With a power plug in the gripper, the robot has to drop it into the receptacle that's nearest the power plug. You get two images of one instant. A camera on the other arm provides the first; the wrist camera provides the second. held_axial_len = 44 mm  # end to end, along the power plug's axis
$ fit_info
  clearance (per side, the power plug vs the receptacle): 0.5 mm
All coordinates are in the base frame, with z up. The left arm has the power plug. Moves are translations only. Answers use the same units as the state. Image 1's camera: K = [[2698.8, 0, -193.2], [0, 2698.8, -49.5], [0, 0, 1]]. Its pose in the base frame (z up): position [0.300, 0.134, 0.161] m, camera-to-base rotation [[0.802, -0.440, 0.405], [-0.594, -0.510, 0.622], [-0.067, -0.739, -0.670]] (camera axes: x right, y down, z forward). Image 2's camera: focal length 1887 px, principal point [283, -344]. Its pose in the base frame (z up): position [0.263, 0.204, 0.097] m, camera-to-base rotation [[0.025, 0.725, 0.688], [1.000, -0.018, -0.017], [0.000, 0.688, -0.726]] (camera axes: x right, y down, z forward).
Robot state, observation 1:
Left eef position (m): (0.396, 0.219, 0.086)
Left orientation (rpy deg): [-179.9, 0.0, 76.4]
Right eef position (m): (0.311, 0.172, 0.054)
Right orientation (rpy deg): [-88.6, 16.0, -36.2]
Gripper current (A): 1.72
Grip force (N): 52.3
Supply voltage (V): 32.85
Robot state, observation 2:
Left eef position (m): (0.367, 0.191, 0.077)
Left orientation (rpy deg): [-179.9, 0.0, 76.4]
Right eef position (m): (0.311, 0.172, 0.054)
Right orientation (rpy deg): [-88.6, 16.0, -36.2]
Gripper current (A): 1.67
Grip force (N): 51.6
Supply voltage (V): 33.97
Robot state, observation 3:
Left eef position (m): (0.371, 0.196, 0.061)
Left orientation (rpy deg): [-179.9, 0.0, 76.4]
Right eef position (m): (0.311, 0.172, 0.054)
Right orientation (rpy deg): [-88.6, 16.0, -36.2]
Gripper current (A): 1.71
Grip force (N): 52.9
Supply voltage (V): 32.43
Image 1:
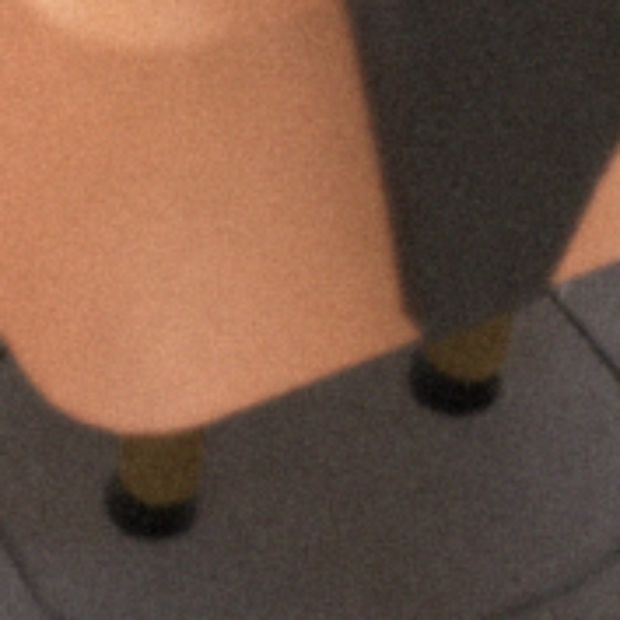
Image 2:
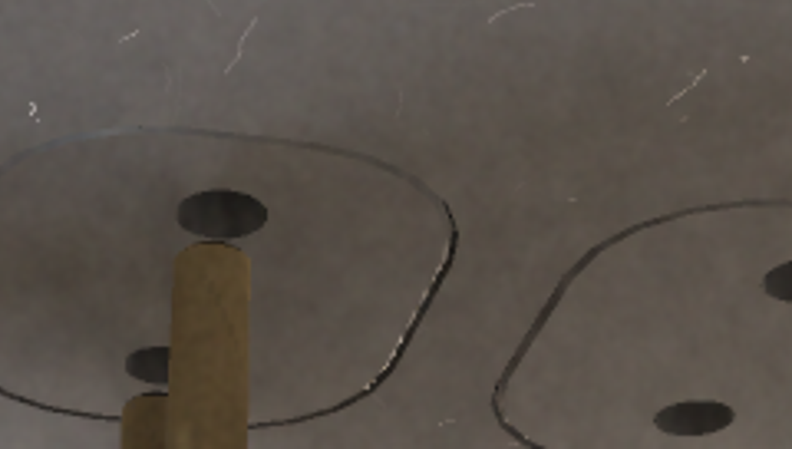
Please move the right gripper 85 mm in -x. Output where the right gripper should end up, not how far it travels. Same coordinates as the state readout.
(0.226, 0.172, 0.054)
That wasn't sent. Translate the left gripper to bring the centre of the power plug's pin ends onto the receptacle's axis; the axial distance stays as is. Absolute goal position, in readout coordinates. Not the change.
(0.371, 0.196, 0.061)
